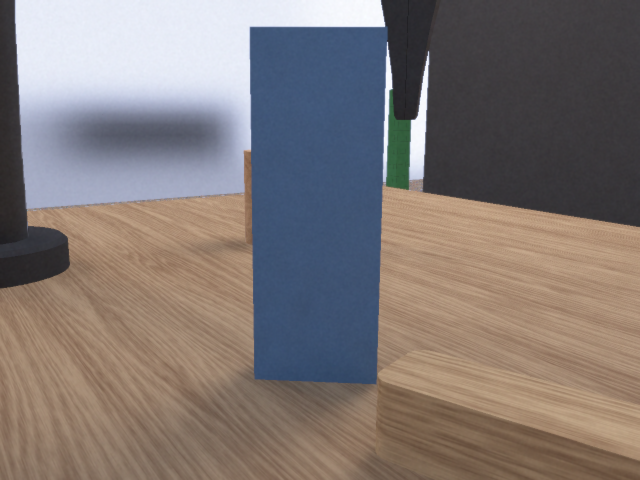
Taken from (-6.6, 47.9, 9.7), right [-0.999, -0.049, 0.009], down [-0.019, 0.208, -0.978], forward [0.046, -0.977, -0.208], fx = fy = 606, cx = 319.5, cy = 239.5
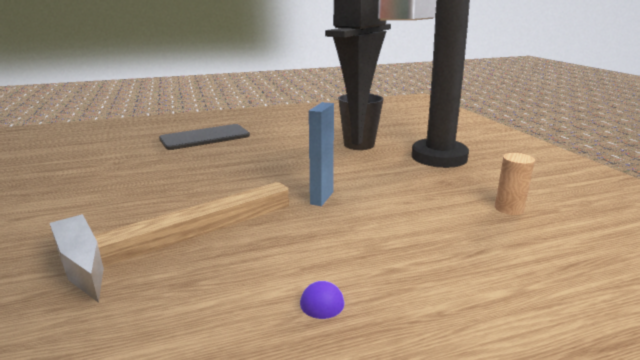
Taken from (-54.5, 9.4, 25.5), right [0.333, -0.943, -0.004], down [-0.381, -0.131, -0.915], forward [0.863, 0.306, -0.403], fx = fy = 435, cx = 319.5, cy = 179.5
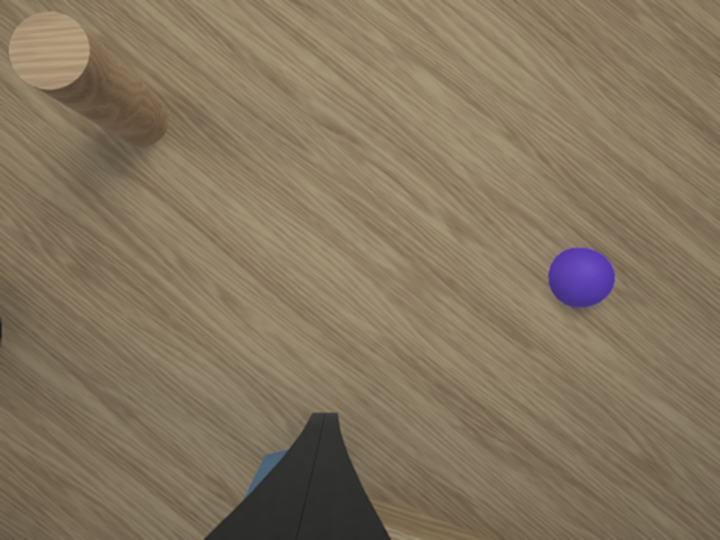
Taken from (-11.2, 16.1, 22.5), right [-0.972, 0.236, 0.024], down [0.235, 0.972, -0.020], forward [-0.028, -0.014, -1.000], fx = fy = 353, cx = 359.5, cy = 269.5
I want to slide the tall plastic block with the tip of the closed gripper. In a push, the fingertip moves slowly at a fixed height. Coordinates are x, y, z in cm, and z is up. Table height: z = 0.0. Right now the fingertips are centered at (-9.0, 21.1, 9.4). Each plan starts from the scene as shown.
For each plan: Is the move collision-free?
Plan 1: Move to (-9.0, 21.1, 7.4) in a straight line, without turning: Yes.
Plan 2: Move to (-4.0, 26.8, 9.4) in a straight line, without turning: No.
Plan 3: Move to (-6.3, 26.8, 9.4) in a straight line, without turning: No.
